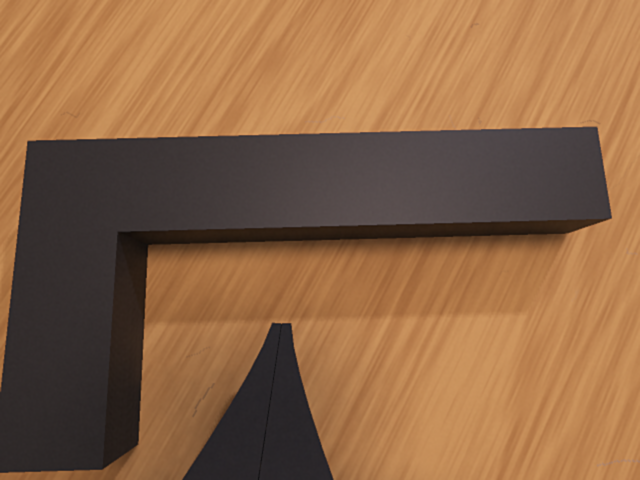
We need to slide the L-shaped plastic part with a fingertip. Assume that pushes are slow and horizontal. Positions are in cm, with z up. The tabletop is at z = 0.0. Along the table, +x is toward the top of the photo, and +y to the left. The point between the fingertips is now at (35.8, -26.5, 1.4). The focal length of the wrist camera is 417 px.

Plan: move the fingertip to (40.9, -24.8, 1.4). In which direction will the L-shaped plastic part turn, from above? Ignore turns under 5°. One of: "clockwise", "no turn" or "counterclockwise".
no turn

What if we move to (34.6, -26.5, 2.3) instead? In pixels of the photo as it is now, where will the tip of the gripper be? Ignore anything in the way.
(278, 385)

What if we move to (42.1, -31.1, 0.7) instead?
(429, 135)
